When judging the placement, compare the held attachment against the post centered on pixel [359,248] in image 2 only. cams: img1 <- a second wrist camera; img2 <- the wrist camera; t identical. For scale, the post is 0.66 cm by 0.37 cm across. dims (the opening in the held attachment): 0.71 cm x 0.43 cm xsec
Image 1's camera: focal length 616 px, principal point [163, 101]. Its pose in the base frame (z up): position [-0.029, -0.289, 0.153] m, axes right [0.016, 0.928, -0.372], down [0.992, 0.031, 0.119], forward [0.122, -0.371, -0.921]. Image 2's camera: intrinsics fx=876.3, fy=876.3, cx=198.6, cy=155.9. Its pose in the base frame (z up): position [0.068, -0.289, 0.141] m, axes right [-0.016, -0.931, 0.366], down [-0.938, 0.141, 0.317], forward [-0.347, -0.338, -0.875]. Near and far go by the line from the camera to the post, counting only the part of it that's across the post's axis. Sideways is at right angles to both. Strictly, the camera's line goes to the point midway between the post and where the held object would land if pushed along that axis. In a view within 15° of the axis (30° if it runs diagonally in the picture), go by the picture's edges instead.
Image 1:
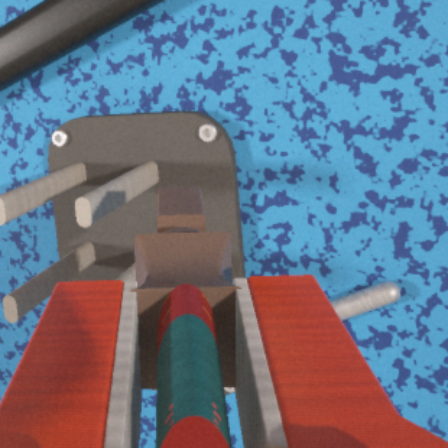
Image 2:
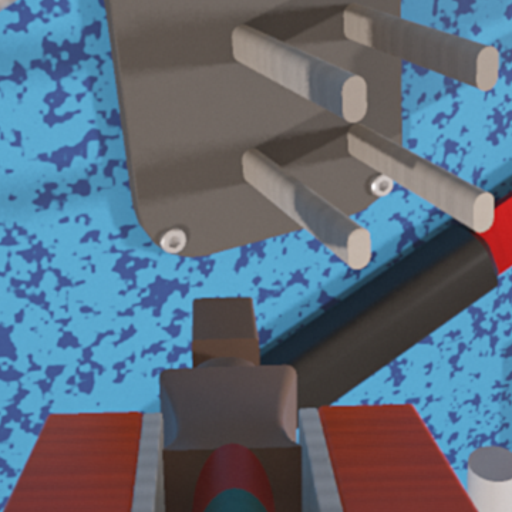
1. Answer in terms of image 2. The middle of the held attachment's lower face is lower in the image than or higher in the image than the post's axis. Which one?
lower

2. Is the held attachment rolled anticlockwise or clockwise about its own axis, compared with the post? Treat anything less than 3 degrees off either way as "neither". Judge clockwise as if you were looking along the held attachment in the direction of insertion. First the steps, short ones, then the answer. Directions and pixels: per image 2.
Across its leading end, its midline runs from [193, 335] to [253, 333]
Matched to the post, that would run from [193, 337] to [253, 330]
So it's rolled about 5° clockwise
=> clockwise

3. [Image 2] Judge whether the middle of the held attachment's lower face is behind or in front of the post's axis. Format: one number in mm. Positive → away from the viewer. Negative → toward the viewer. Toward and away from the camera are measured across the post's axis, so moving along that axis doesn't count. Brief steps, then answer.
Image 2: leading end at [223, 334], post at [359, 248]
Image 1: leading end at [180, 213], post at [83, 212]
Let g be the gap along the axis, d the offset away from image 2's camera, and s the offset downward in image 2
s ≈ 21.6 mm
In image 2 it looks -6.9 mm out along the axis: 0.65 g + 0.75 d - 0.1 s = -6.9
In image 1 it looks 9.1 mm across the axis (down is positive): -0.99 d - 0.15 s = 9.1
Solving: g = 7.1 mm, d = -12.5 mm
=> -12.5

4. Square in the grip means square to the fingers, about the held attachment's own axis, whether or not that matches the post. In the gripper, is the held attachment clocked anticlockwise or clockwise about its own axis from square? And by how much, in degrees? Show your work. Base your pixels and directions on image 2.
Across its leading end, its midline runs from [193, 335] to [253, 333]
Square in the fingers, that would run from [193, 335] to [253, 333]
So it's rolled about 0°
=> 0 degrees

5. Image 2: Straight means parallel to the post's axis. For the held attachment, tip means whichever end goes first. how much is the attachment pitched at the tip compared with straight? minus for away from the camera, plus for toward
-19°
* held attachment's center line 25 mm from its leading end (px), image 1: [184, 283]
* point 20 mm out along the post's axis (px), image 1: [29, 243]
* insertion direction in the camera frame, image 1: [0.37, -0.12, 0.92]
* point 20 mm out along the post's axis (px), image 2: [442, 313]
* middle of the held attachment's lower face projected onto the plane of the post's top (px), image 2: [203, 309]
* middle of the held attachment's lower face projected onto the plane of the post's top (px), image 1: [192, 202]

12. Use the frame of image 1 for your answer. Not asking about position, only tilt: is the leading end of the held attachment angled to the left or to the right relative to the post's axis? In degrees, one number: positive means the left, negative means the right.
21

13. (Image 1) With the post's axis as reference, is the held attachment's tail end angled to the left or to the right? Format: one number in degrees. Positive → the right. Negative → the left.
21
